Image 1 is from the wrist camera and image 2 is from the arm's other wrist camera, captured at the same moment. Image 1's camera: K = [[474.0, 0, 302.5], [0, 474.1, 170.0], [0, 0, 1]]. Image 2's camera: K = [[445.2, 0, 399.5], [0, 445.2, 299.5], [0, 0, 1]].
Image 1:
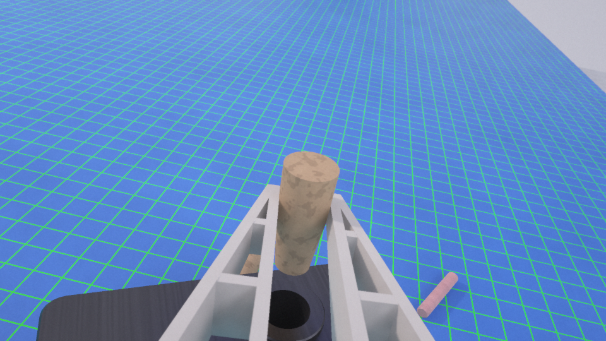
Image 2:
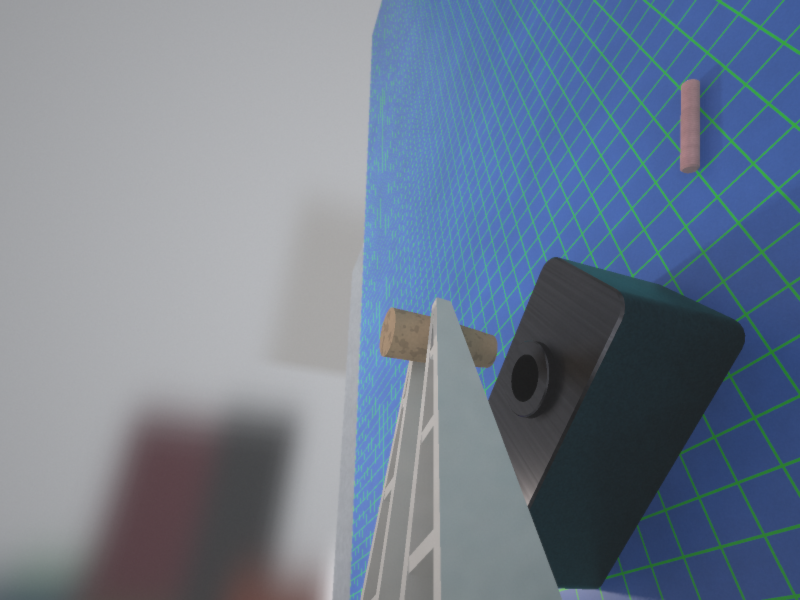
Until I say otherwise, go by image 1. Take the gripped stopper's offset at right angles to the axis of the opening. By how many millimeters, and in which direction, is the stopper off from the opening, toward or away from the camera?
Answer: 8.4 mm away from the camera
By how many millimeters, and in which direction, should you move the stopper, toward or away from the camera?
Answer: 8.4 mm toward the camera
